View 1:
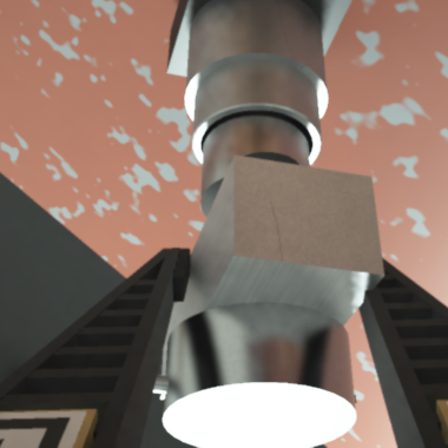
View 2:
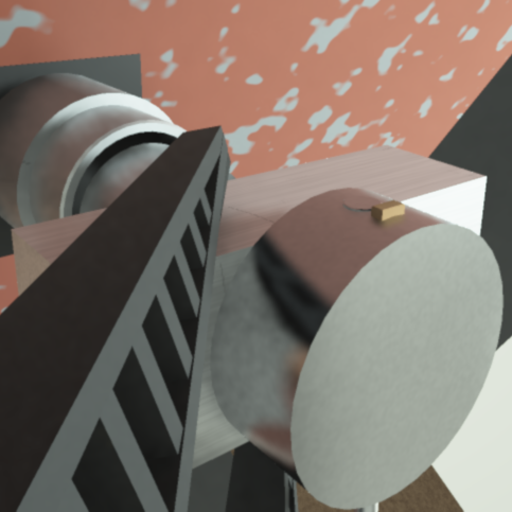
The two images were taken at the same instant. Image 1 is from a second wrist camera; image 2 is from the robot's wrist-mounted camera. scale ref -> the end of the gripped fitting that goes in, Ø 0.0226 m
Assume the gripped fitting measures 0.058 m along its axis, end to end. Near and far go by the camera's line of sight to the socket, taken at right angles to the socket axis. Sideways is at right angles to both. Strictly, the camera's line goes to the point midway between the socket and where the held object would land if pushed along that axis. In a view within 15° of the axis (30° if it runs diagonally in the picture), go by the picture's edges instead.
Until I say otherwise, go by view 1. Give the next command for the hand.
Shift the gripped fitting 0.8 mm away from the viewer. Then slide it straight in.
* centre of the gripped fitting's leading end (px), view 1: [255, 147]
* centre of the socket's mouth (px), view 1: [256, 146]
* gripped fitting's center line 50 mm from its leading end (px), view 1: [259, 375]
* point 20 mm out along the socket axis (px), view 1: [257, 226]
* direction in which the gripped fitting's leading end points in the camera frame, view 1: [-0.02, -0.75, 0.66]
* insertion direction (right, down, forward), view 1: [-0.02, -0.75, 0.66]
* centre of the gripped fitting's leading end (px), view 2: [142, 209]
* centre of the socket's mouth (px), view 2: [143, 204]
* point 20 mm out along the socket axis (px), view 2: [212, 245]
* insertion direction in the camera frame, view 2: [-0.64, -0.28, 0.71]
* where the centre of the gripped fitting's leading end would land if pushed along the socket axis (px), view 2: [140, 208]
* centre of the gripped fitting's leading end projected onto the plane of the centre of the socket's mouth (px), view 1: [255, 144]

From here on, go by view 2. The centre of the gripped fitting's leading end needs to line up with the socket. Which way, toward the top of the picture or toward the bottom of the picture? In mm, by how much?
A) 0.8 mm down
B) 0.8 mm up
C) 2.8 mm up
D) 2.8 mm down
B

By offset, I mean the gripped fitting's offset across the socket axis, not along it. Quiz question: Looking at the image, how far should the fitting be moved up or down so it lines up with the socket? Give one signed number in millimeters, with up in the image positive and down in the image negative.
+0.8 mm
